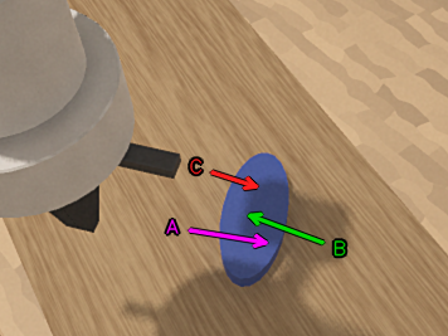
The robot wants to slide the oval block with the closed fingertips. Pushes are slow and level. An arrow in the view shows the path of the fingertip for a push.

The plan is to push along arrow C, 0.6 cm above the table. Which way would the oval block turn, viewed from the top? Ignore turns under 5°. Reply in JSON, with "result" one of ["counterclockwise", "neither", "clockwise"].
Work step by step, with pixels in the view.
The push goes from (212, 172) to (255, 186).
In the view, it goes mostly right.
The center of mass is at (254, 216).
The push's line passes above the center of mass.
Pushing right, above the center of mass, turns it clockwise.
Answer: {"result": "clockwise"}
